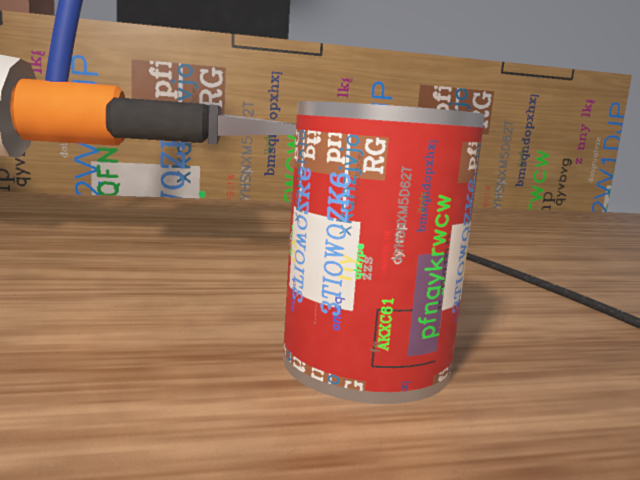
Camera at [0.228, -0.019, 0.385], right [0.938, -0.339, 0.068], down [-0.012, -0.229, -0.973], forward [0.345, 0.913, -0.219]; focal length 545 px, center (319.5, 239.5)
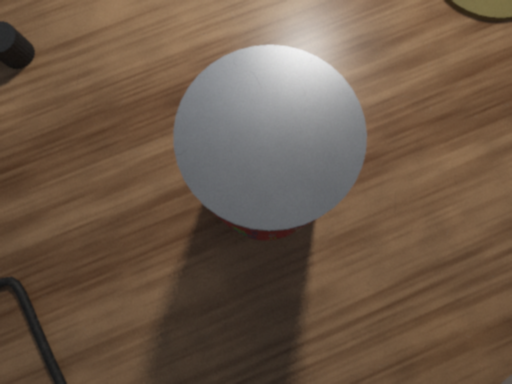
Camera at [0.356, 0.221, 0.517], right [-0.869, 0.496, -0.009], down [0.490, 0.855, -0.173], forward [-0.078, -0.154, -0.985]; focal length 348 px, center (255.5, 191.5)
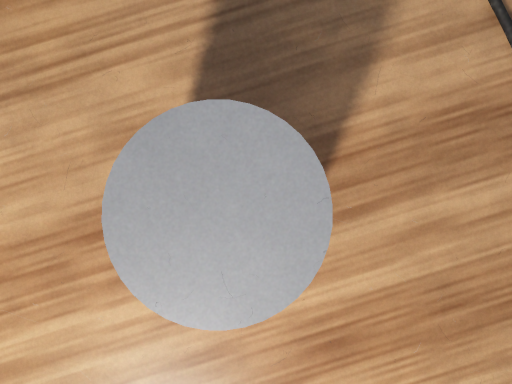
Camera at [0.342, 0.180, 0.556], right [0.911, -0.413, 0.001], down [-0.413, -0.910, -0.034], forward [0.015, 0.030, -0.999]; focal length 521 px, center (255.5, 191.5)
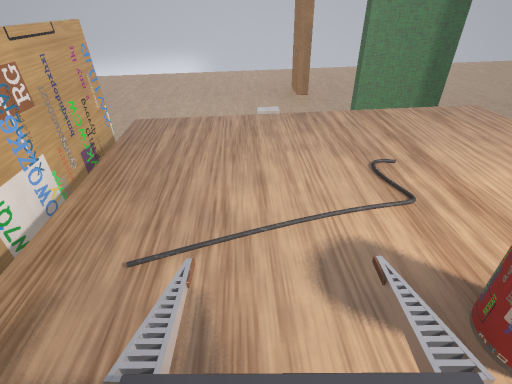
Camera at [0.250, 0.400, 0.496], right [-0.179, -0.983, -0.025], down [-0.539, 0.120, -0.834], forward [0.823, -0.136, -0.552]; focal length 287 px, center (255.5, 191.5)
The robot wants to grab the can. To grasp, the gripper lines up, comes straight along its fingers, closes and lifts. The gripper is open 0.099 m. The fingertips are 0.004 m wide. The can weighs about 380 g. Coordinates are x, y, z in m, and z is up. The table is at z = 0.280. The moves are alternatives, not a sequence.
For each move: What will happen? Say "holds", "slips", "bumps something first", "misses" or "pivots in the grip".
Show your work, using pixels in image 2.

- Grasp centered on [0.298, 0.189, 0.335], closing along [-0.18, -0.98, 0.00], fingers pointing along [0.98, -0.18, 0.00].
Open fingertips: [292, 68] and [357, 234]
Their height above the table: 0.055 m
Way in: clear.
The fingers overlap it by 0.004 m from their tips.
They meet a corner or a slope.
That's too steep for friction to hold.
Answer: slips

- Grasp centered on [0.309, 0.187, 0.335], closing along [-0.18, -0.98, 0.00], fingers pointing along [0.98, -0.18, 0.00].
Open fingertips: [273, 74] and [337, 241]
Their height above the table: 0.055 m
Way in: clear.
The fingers overlap it by 0.016 m from their tips.
They meet a corner or a slope.
That's too steep for friction to hold.
Answer: slips
